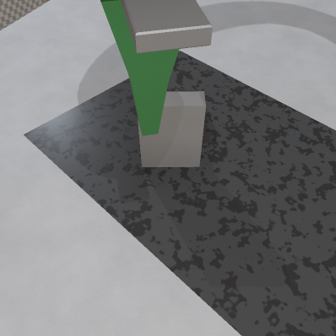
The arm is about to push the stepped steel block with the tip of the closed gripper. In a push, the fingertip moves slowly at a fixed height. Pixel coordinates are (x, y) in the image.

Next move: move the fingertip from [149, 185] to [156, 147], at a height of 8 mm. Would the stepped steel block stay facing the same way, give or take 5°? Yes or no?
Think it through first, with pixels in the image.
In the image, it goes mostly up.
The center of mass is at [170, 128]. Projected to the push's height, it's at [170, 140].
The push's line passes left of the center of mass.
Pushing up, left of the center of mass, turns it clockwise.
Answer: No
